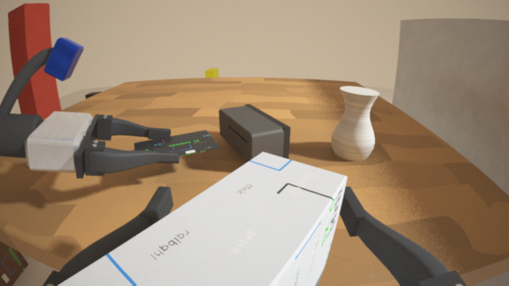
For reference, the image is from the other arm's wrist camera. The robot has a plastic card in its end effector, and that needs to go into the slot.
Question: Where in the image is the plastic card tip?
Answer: (212, 138)

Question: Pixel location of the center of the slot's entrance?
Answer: (237, 133)

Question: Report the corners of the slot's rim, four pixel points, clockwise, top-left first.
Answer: (228, 125), (247, 141), (247, 144), (228, 127)

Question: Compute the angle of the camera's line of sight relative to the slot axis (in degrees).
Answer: 70°

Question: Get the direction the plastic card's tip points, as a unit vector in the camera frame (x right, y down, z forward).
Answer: [0.90, -0.18, 0.40]

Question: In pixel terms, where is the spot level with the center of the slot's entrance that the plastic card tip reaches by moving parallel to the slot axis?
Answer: (237, 133)

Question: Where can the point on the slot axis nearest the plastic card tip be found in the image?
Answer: (212, 138)

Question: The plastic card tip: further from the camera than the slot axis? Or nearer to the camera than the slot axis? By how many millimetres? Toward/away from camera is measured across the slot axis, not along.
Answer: Hard to tell from this view: somewhere between 6.0 mm nearer and 9.0 mm further. A closer look or another angle would help.

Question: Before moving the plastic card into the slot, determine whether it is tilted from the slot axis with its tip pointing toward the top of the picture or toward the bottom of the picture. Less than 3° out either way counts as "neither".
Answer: neither

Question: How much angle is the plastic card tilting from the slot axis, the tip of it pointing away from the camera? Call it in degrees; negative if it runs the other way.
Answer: 0
